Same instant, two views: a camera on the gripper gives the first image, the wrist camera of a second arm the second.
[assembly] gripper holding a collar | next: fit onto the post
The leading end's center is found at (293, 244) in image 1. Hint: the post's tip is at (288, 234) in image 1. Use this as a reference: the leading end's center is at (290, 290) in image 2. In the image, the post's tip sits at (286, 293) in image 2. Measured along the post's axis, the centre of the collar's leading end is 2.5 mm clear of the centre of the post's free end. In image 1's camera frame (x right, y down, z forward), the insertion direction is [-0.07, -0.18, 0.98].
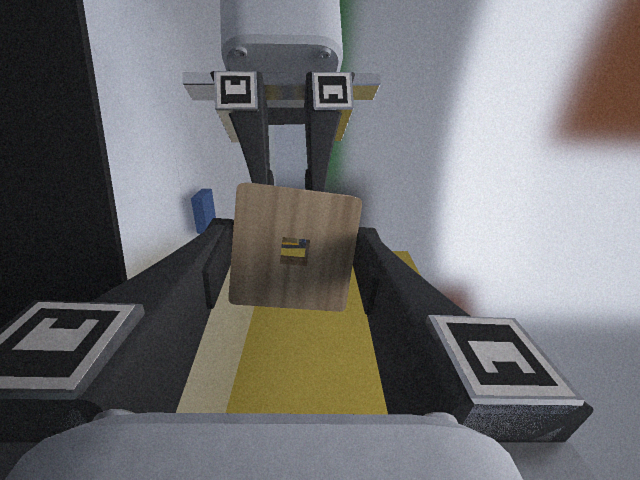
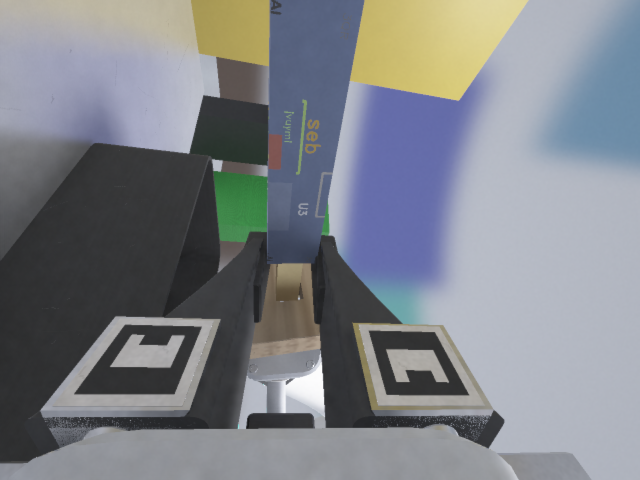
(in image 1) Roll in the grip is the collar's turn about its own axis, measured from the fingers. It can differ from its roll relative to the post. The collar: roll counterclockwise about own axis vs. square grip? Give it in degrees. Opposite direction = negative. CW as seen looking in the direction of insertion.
-3
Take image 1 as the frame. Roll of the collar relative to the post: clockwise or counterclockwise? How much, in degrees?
clockwise, 3°
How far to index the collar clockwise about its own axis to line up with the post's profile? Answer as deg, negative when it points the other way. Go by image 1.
-3
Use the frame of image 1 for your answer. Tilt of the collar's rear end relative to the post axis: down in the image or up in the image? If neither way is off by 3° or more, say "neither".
neither
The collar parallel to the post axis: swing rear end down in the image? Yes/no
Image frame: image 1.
no
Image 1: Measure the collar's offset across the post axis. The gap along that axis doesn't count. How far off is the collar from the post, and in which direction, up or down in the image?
3 mm down
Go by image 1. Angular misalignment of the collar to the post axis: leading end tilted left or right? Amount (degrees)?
left, 3°
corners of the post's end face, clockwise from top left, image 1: (281, 225), (297, 226), (296, 243), (280, 242)
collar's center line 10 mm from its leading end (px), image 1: (294, 250)
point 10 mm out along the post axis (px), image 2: (284, 307)
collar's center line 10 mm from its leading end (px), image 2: (290, 304)
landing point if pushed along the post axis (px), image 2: (290, 286)
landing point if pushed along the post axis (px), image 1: (293, 242)
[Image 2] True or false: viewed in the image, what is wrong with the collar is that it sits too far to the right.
True
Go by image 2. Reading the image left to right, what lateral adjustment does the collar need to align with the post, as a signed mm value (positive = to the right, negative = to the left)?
-2 mm
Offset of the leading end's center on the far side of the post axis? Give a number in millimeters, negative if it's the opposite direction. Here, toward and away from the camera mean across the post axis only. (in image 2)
+3
